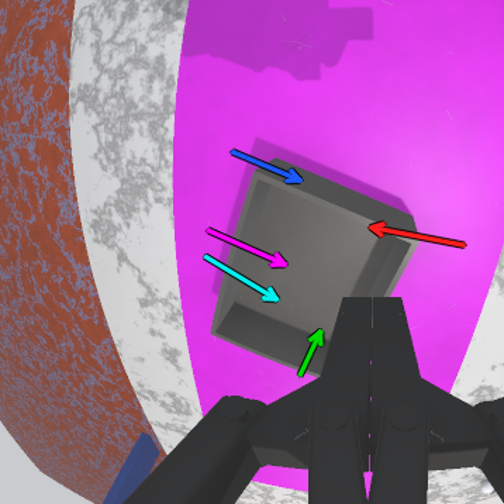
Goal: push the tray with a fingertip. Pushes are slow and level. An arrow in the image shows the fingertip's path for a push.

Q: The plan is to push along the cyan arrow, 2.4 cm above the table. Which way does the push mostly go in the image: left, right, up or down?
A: right

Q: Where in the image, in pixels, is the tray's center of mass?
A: (308, 273)

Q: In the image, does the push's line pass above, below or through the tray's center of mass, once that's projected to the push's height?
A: Below it

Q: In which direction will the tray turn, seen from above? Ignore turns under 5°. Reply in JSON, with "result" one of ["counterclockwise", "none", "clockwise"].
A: {"result": "counterclockwise"}
